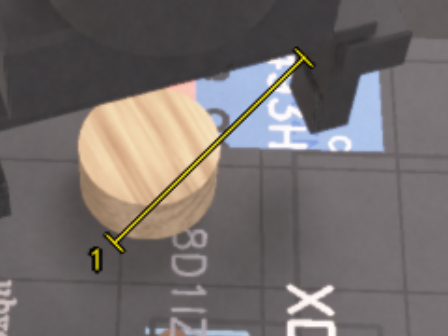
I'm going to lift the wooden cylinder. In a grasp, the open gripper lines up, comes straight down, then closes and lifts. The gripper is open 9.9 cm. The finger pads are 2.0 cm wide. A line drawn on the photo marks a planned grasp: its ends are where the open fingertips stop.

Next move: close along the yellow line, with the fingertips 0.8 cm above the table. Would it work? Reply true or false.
true
